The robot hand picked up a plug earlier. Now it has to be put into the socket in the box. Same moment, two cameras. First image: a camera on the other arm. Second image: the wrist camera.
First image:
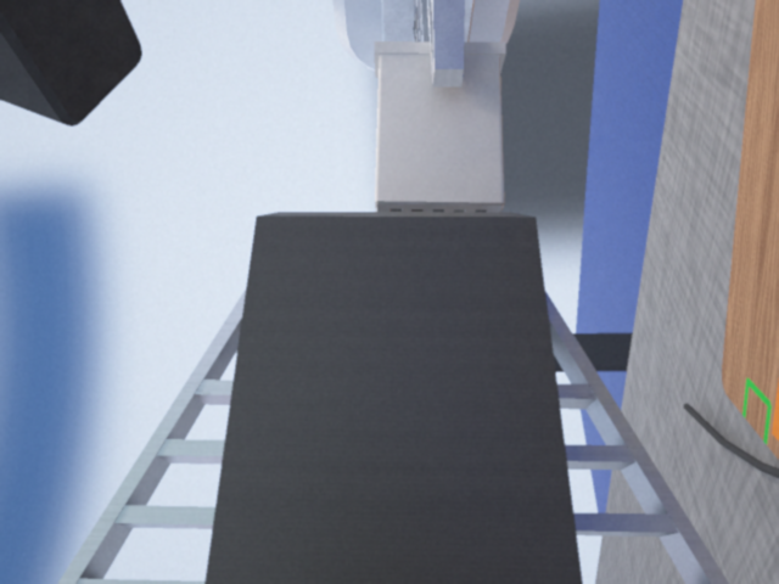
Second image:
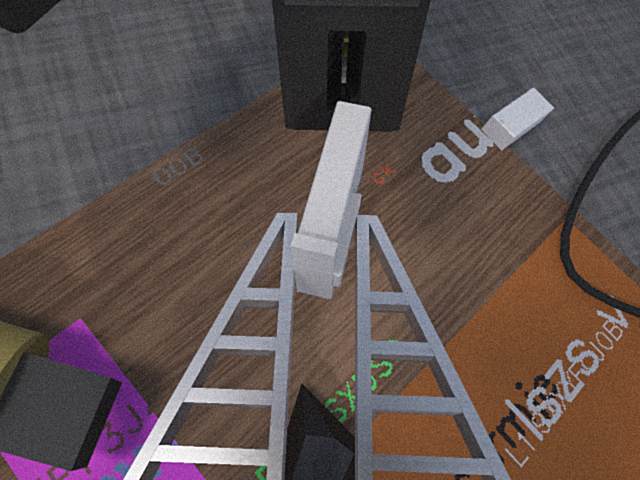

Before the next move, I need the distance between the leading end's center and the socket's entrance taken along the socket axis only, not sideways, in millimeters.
7
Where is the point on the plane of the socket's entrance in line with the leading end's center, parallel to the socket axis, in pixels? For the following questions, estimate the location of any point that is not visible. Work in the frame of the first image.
(439, 256)
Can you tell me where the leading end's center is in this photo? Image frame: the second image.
(351, 137)
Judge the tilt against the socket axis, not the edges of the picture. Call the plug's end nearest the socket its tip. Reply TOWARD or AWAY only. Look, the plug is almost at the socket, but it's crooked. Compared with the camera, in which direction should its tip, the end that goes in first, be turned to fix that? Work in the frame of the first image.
TOWARD
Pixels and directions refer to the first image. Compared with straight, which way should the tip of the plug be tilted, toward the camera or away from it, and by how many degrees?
Toward the camera, 12°
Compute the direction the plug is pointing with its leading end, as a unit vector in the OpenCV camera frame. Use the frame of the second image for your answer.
[0.25, -0.89, 0.39]
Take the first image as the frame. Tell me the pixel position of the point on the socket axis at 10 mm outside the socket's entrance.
(391, 190)
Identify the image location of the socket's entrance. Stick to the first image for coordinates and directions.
(390, 250)
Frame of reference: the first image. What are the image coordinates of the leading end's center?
(438, 211)
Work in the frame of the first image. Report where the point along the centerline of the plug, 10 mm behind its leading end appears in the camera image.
(438, 148)
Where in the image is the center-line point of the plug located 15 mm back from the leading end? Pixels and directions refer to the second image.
(330, 213)
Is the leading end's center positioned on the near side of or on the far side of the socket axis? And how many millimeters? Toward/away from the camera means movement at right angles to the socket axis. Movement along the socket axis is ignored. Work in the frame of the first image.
2 mm to the far side
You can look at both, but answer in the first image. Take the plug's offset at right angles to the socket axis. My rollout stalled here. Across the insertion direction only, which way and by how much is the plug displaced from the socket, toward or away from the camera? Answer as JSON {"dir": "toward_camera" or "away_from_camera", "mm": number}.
{"dir": "away_from_camera", "mm": 2}
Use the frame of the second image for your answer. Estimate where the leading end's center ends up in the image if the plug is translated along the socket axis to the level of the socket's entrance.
(351, 103)
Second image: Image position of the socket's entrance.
(344, 75)
